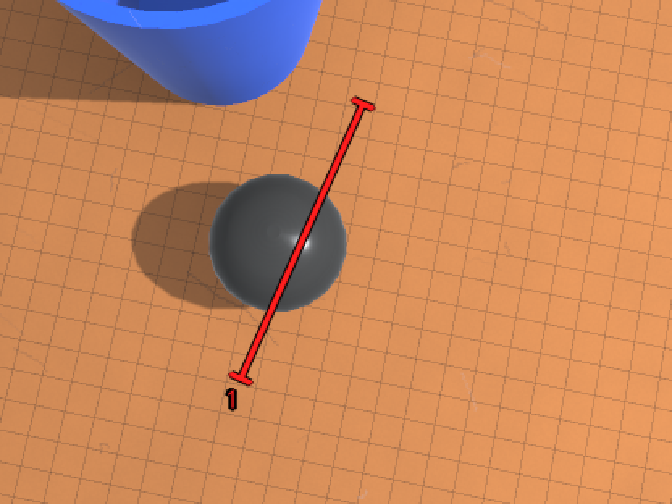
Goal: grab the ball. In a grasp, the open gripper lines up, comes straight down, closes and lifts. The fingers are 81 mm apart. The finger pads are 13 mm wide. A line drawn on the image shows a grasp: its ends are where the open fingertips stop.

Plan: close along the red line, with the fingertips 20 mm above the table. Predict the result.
It's held firmly, and lifts cleanly.
